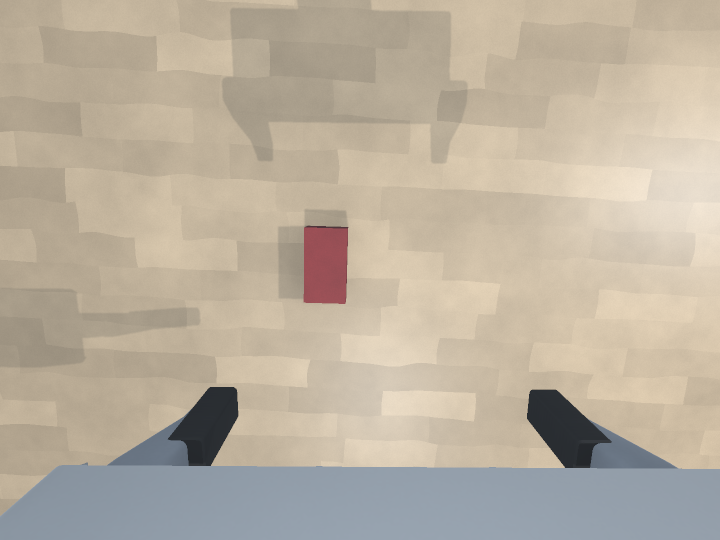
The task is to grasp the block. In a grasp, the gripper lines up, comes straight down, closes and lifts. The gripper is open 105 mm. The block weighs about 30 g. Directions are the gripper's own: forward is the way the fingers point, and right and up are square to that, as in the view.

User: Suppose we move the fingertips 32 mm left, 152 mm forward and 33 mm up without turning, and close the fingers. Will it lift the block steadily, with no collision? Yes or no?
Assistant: Yes

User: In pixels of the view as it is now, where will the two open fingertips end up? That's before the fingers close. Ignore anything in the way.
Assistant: (258, 253) and (397, 254)

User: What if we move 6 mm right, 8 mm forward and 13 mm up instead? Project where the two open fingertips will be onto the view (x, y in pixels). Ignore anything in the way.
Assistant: (258, 358) and (536, 360)

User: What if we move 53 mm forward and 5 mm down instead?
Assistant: (272, 355) and (478, 356)

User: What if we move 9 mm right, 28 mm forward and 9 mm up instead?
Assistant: (279, 349) and (520, 351)

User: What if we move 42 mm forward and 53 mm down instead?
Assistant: (270, 454) and (479, 455)

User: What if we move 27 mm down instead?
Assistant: (241, 469) and (520, 470)

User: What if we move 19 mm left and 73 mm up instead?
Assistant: (168, 197) and (490, 200)

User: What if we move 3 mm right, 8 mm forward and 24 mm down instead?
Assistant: (254, 447) and (519, 448)
